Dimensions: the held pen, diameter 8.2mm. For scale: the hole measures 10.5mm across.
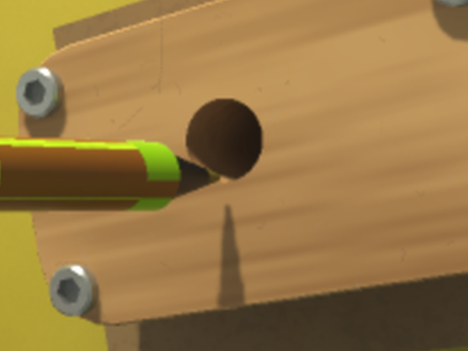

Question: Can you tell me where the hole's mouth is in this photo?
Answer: [223, 140]
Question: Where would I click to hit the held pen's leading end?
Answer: [217, 177]
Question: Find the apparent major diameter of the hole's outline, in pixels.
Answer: 84 px
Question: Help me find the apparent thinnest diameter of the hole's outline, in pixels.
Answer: 77 px
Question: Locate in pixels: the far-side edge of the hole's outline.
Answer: [185, 140]
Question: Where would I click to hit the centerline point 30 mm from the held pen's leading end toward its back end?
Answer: [55, 174]
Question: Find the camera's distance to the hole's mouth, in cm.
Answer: 19.6 cm
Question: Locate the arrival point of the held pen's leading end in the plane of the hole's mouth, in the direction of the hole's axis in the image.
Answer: [224, 177]
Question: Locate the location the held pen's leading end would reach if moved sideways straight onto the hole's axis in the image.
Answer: [216, 140]
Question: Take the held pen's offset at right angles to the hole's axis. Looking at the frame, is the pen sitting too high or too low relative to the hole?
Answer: Too low
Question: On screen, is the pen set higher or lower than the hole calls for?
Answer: lower
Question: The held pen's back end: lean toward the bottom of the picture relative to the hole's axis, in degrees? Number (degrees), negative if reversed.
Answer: -1.4
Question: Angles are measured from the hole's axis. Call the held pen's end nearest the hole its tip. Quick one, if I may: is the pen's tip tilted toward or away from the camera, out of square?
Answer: Toward
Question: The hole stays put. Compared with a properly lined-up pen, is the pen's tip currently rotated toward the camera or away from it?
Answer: The tip is rotated 7.7° toward the camera.
